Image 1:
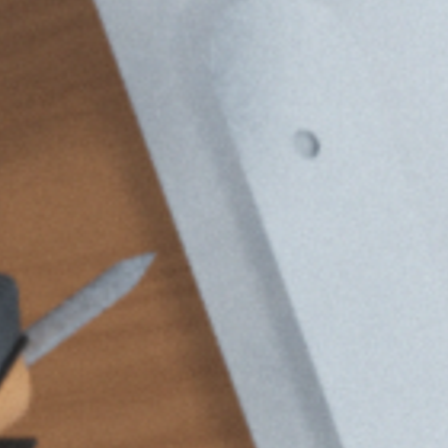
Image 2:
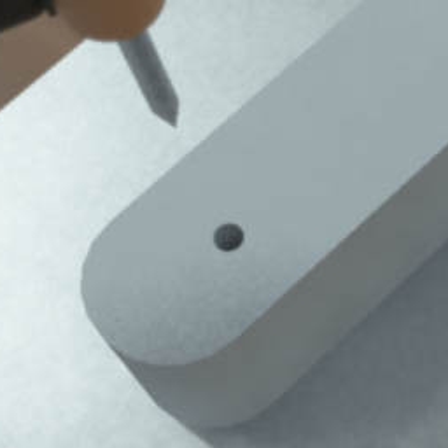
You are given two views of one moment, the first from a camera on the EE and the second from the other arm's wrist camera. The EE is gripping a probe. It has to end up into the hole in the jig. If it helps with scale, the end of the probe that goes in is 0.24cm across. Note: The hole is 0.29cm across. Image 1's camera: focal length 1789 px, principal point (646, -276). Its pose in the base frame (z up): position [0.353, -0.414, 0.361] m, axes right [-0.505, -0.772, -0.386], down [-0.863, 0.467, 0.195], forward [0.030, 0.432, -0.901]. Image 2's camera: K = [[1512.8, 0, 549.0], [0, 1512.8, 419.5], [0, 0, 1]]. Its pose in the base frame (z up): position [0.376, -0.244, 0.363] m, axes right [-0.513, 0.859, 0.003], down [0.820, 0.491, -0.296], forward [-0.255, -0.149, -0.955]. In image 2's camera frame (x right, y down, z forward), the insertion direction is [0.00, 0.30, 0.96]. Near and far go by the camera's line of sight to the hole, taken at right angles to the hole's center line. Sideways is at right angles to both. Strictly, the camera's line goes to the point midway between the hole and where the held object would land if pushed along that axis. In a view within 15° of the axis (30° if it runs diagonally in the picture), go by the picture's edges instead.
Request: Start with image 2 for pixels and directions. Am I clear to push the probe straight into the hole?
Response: Yes. It's lined up and straight, so slide it straight in.
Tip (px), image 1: (152, 254)
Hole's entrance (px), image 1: (305, 144)
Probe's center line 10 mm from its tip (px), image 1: (69, 315)
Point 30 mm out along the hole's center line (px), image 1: (90, 301)
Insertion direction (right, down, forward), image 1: [0.39, -0.20, 0.90]
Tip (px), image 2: (174, 125)
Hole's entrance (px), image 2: (228, 237)
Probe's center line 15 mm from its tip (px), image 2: (126, 23)
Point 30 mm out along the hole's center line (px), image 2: (149, 74)
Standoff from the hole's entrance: 22 mm
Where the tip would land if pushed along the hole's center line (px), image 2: (229, 238)
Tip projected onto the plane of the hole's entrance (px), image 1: (304, 144)
